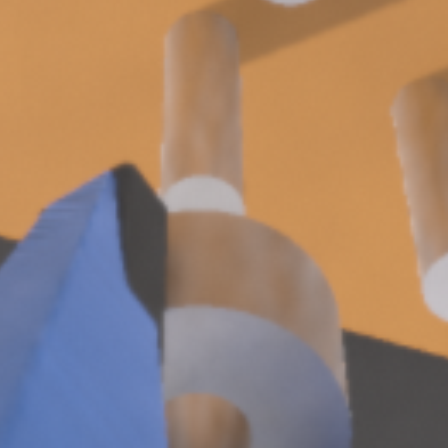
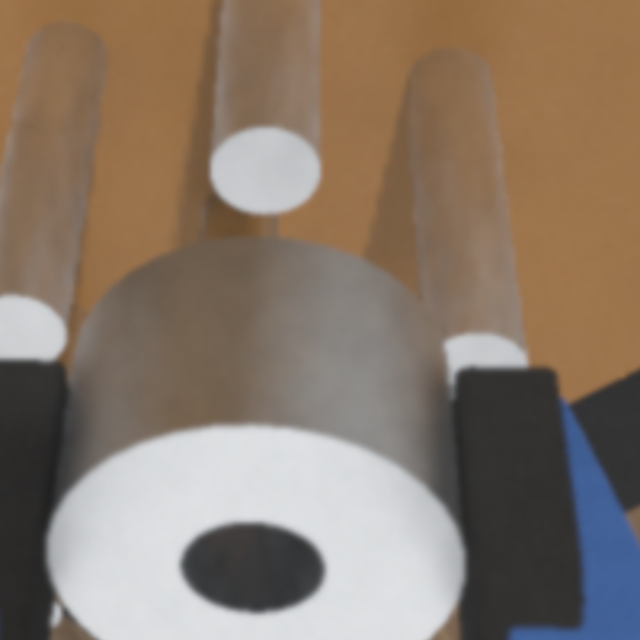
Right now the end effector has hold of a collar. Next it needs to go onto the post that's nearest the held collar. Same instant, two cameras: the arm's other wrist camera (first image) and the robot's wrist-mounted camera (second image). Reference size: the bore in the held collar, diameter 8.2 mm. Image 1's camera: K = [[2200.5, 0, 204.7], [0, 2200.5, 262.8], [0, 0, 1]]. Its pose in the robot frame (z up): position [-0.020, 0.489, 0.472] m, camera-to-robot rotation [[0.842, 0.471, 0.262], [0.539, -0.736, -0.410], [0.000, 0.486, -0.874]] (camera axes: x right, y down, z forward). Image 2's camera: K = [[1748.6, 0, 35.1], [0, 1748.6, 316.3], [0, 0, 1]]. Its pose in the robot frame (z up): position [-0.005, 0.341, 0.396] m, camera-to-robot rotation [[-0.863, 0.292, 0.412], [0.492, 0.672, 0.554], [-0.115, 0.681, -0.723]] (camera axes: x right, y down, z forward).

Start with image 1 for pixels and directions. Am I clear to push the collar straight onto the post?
Yes. It's lined up and straight, so guide it straight on.
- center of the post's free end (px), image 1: x=201, y=214
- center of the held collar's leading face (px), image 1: x=199, y=333
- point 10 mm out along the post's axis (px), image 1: x=201, y=268
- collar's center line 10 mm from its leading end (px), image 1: x=198, y=399
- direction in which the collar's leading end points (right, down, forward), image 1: [0.00, -0.49, 0.87]
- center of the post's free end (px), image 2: x=265, y=171
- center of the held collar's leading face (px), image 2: x=258, y=374
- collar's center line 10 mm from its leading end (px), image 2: x=254, y=495
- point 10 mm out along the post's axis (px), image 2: x=262, y=264
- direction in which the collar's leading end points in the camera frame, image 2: [0.11, -0.68, 0.72]
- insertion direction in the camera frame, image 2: [0.12, -0.68, 0.72]
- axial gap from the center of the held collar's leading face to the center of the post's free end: 20.7 mm
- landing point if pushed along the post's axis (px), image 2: x=265, y=169
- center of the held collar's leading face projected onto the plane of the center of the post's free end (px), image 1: x=199, y=215
